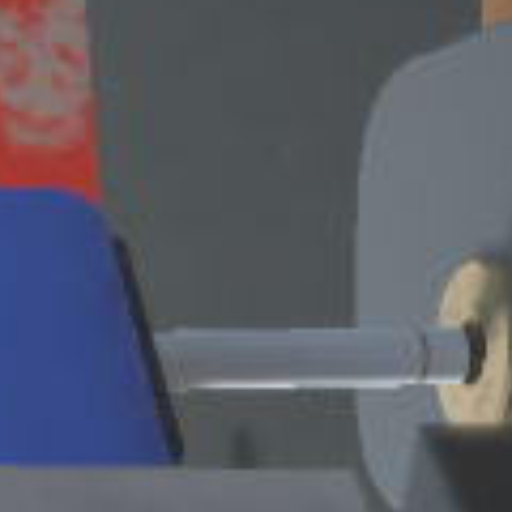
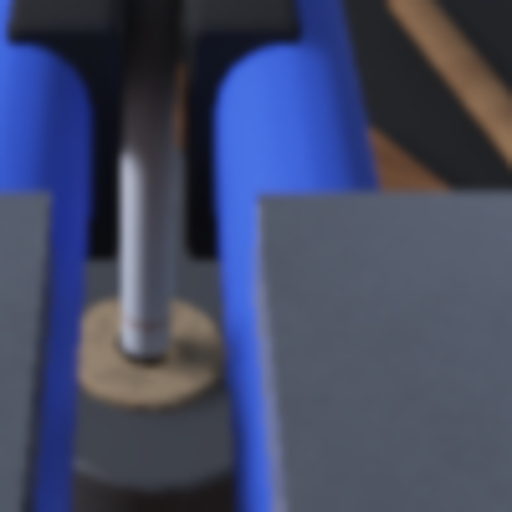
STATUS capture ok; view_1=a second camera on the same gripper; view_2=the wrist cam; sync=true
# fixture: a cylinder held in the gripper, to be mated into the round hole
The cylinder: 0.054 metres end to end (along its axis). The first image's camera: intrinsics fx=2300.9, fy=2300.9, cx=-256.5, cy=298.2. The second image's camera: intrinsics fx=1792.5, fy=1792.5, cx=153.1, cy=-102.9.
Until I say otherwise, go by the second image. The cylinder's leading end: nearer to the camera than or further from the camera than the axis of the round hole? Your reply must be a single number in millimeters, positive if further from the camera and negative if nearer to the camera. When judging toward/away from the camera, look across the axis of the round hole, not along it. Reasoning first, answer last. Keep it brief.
The second image: tip at (146,339), round hole at (148,345)
The first image: tip at (457,355), round hole at (469,349)
Let g be the gap along the axis, d the offset away from the second image's camera, and s the offset to the right in the second image
s ≈ -0.2 mm
In the second image it looks 0.5 mm out along the axis: 0.75 g + 0.67 d = 0.5
In the first image it looks 0.5 mm across the axis (down is positive): -0.58 d - 0.82 s = 0.5
Solving: g = 1.2 mm, d = -0.6 mm
Answer: -0.6
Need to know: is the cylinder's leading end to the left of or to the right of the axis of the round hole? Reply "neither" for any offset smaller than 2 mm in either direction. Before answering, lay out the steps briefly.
Tip at (146,339), round hole at (148,345)
Gap along the axis ≈ 1.1 mm
Pushed straight in, it lands at (145,349)
Its miss has a component of 2.1 px to the left
Scale that way ≈ 11.19 px/mm
Offset = 2.1 / 11.19 = 0.2 mm
Answer: neither
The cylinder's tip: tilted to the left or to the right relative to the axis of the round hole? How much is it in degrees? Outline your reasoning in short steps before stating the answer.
Tip at (146,339)
30 mm back along its center line: (152,56)
If it were straight, that would be at (171,55)
The difference has a component of 19.0 px to the left
At about 12.33 px/mm, that's 19.0 / 12.33 = 1.5 mm
Its tail end leans asin(1.5 / 30) = 3° that way, so its tip points to the right
Answer: 3° right
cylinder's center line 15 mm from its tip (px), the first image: (267,358)
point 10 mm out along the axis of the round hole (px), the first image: (345,345)
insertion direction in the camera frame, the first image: [0.99, 0.03, 0.11]
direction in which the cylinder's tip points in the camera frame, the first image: [1.00, -0.02, 0.09]
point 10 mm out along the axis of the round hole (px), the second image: (156,257)
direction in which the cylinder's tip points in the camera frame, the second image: [-0.02, 0.88, 0.47]
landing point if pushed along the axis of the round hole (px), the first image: (471,355)
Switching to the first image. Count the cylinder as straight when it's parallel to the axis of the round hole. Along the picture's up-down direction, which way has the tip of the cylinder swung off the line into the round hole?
Upward
